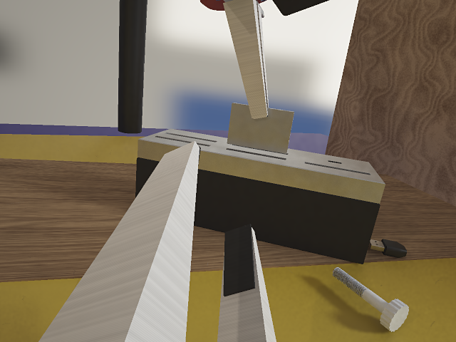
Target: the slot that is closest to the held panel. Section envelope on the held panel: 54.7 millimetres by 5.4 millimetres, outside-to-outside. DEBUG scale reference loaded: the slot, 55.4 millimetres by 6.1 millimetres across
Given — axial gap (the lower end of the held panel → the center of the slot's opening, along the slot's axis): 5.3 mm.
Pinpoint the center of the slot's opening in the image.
(255, 153)
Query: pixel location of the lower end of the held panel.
(256, 148)
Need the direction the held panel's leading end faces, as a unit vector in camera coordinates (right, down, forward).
[-0.12, 0.95, 0.29]
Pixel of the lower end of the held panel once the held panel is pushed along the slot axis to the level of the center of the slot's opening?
(255, 153)
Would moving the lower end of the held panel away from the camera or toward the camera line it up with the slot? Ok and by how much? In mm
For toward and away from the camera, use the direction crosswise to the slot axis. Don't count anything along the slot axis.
Unclear from this view: probably between 15.0 mm toward and 2.0 mm away. A closer look or another angle would help.
